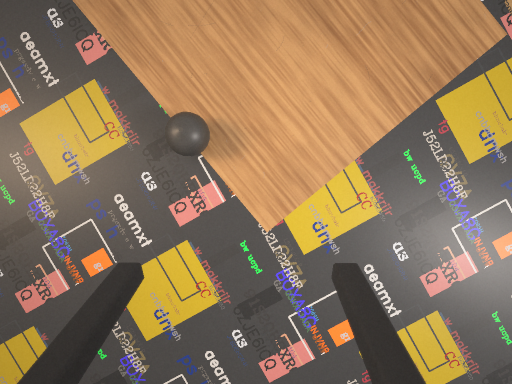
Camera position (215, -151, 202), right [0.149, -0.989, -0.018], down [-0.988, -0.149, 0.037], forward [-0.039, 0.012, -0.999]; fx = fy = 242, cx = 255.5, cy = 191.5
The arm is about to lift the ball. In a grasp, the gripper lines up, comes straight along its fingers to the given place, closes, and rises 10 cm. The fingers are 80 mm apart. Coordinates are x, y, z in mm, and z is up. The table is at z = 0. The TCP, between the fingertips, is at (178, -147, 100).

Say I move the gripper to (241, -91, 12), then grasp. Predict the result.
It's held firmly, and lifts cleanly.

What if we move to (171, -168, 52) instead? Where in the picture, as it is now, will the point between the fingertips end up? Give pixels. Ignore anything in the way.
(275, 257)

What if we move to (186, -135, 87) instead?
(218, 238)

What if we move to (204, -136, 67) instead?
(230, 199)
